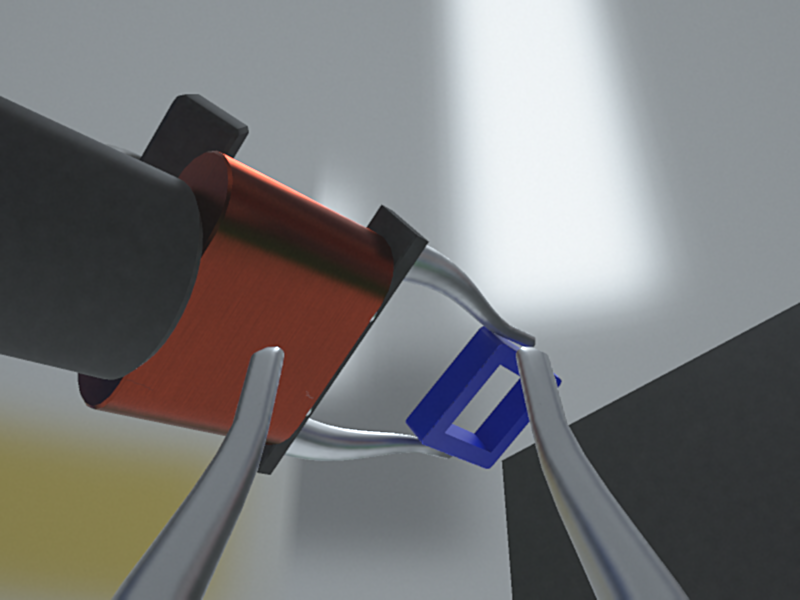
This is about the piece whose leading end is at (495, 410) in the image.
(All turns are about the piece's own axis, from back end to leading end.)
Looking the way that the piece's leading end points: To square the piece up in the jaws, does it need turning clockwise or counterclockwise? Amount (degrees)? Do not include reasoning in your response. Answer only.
5° clockwise

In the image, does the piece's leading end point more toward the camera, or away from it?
Toward
